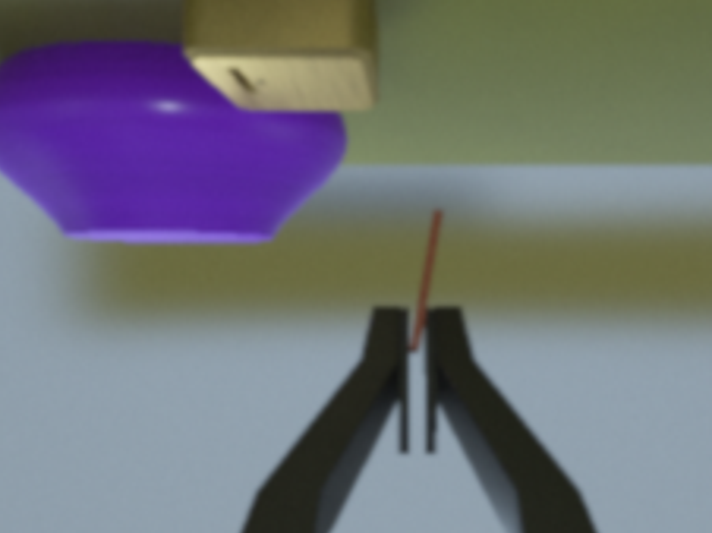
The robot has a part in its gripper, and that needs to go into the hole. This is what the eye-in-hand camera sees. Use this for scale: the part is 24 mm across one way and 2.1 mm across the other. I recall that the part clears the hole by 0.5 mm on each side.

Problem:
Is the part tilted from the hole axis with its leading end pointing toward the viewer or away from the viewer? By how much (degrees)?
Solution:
Away, 7 degrees
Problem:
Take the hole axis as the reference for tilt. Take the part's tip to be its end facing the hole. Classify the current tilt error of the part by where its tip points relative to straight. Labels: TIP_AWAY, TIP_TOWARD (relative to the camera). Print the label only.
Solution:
TIP_AWAY
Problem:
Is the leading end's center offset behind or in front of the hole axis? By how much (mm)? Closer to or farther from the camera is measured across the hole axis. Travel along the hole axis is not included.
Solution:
Can't tell exactly from this view: somewhere between 8.0 mm in front and 3.0 mm behind. A closer look or another angle would help.
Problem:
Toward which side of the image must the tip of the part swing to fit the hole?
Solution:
Left
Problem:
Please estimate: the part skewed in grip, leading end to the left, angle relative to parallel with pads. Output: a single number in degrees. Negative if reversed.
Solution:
-10
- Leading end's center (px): (436,220)
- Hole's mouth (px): (243,81)
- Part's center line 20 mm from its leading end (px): (422,301)
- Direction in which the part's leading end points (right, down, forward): [0.17, -0.98, 0.08]
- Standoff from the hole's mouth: 33.3 mm
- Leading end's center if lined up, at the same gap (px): (245,221)
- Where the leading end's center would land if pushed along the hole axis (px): (436,80)
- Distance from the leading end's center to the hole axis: 46.5 mm
